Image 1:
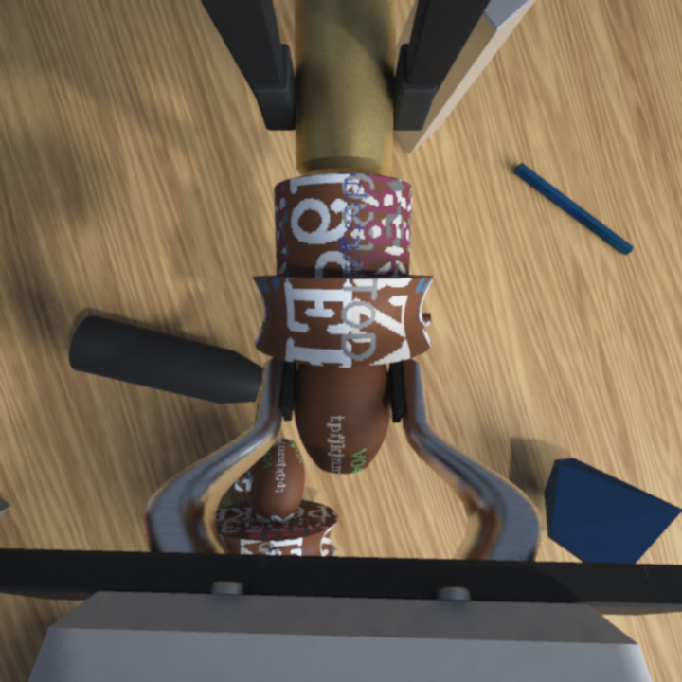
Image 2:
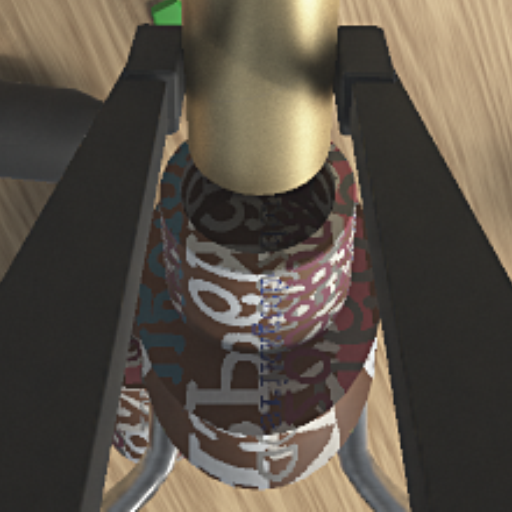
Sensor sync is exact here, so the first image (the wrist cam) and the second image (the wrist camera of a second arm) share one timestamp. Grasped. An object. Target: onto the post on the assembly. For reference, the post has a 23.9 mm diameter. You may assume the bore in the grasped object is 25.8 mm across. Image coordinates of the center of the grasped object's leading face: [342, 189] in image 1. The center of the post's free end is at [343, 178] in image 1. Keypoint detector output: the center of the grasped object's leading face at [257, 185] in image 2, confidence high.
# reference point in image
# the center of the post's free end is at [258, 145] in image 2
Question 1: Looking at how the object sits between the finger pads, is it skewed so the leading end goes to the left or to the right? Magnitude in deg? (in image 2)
left, 1 degree
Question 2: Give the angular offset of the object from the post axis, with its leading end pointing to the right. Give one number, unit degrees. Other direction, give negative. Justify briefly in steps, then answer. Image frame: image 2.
Leading end at [257, 185]
50 mm back along its center line: [258, 361]
If it were straight, that would be at [256, 361]
The difference has a component of 2.5 px to the right
At about 5.13 px/mm, that's 2.5 / 5.13 = 0.5 mm
Its back end leans asin(0.5 / 50) = 1° that way, so its leading end points to the left
Answer: -1
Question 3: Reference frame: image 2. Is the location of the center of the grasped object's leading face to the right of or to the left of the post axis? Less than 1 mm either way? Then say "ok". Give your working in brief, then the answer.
Leading end at [257, 185], post at [258, 145]
Gap along the axis ≈ 3.6 mm
Pushed straight on, it lands at [258, 170]
Its miss has a component of 0.6 px to the left
Scale that way ≈ 6.01 px/mm
Offset = 0.6 / 6.01 = 0.1 mm
Answer: ok
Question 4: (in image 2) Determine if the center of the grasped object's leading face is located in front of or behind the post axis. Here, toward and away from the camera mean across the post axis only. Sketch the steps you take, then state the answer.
Image 2: leading end at [257, 185], post at [258, 145]
Image 1: leading end at [342, 189], post at [343, 178]
Let g be the gap along the axis, d the offset away from image 2's camera, and s the offset to the right in image 2
s ≈ -0.1 mm
In image 2 it looks 6.4 mm out along the axis: 0.68 g - 0.73 d = 6.4
In image 1 it looks 2.4 mm out along the axis: 0.98 g + 0.21 d = 2.4
Solving: g = 3.6 mm, d = -5.4 mm
Answer: in front
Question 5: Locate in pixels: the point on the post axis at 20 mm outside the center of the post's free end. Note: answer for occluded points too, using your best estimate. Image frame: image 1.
[342, 259]
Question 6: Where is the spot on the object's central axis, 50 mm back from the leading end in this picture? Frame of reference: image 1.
[342, 388]
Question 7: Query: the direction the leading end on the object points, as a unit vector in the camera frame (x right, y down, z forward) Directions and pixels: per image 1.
[0.00, -0.98, -0.19]
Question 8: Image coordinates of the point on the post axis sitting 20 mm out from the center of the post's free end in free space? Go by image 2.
[258, 224]
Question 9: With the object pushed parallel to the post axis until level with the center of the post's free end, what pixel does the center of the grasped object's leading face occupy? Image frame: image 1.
[343, 173]
